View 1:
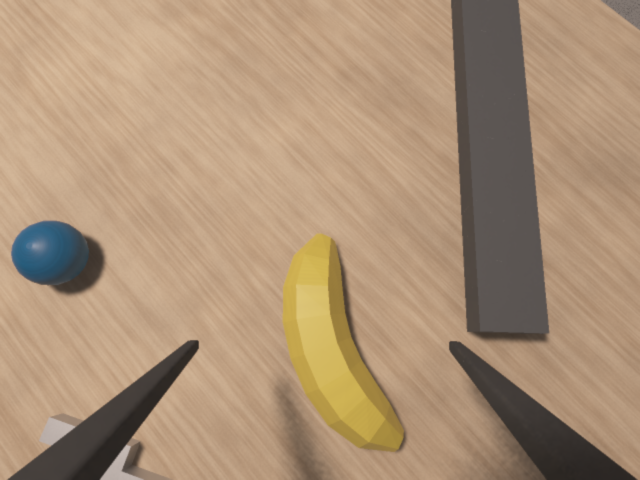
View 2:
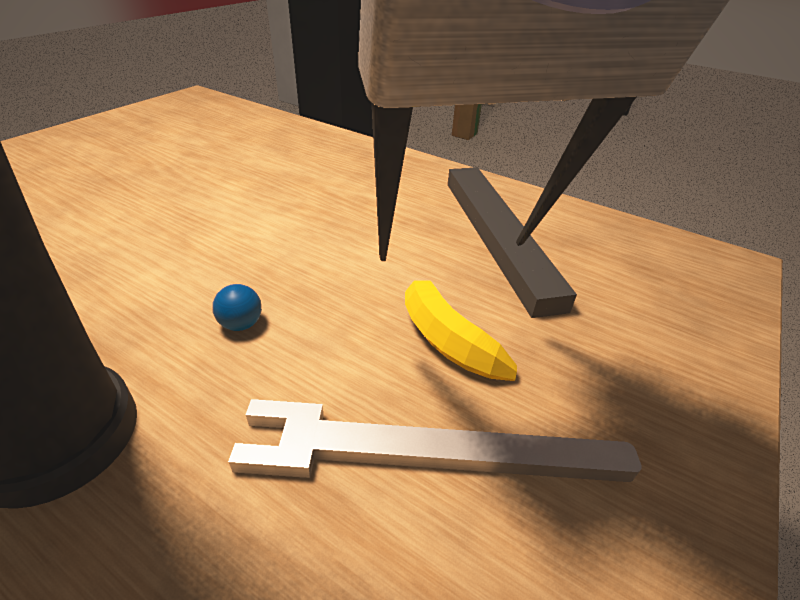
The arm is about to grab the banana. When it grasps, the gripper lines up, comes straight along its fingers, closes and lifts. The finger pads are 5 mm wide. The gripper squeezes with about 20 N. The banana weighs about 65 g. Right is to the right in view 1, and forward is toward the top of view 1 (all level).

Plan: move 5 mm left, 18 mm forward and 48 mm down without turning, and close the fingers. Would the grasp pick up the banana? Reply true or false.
false
